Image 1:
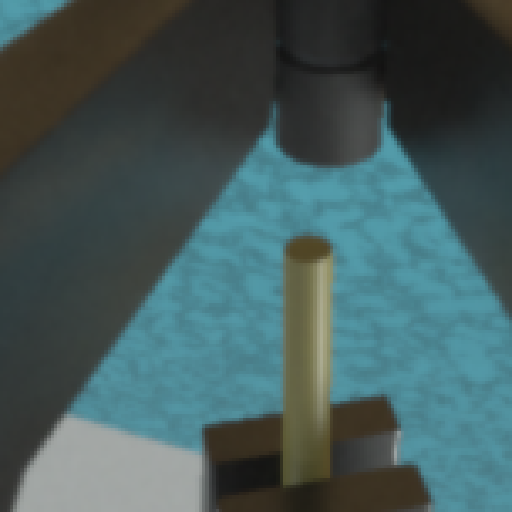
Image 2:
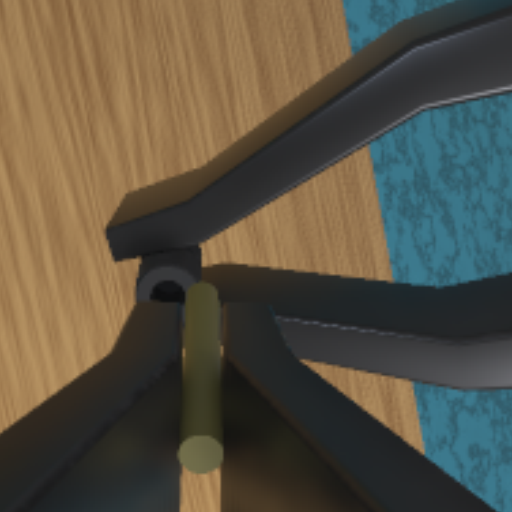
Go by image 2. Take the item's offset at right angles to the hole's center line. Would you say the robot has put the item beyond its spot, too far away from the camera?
No

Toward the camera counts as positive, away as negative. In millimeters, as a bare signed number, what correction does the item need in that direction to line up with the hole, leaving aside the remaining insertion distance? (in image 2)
-3.9

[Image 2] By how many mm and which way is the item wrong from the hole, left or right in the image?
5.9 mm right

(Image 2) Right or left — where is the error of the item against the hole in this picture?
Right
